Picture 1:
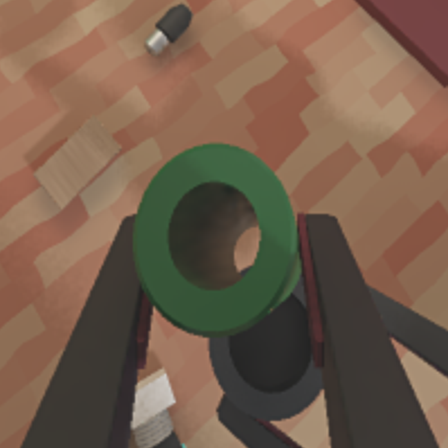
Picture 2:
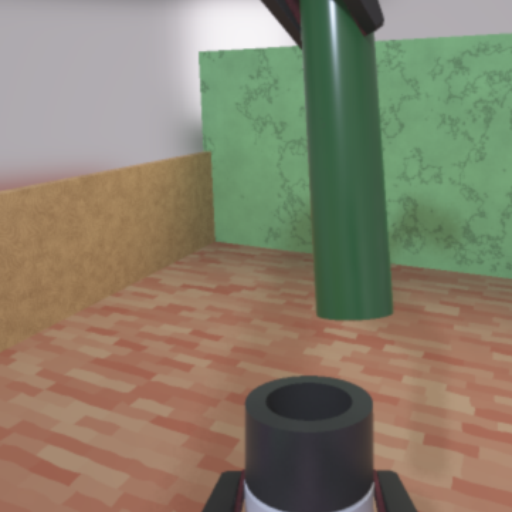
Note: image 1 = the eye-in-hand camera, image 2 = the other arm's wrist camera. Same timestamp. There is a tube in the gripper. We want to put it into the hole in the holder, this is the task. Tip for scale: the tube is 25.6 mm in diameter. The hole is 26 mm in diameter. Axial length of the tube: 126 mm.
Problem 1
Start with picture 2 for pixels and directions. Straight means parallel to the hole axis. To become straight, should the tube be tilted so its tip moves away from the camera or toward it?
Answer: It should be tilted so its tip moves away from the camera.
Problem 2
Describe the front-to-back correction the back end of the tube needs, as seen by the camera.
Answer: Leaning toward the camera
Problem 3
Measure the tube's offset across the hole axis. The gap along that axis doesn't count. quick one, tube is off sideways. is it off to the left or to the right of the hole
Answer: to the right
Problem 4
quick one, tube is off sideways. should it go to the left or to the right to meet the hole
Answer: to the left
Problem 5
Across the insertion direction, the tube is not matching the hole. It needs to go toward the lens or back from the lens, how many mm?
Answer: Toward the lens, 14.7 mm.
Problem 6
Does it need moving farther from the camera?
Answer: No.
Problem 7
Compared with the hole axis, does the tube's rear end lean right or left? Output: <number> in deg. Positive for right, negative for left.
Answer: -3.0
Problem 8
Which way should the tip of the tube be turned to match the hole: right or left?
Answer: Left
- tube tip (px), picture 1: (258, 255)
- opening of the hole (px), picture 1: (271, 337)
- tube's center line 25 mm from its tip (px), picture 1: (253, 252)
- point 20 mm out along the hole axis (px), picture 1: (274, 341)
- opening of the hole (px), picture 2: (308, 399)
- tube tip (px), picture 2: (354, 313)
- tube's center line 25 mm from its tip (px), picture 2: (349, 236)
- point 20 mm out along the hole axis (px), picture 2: (308, 332)
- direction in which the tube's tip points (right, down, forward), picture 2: [0.05, 0.99, -0.11]
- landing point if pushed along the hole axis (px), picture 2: (355, 381)
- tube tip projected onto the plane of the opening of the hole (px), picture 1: (256, 257)
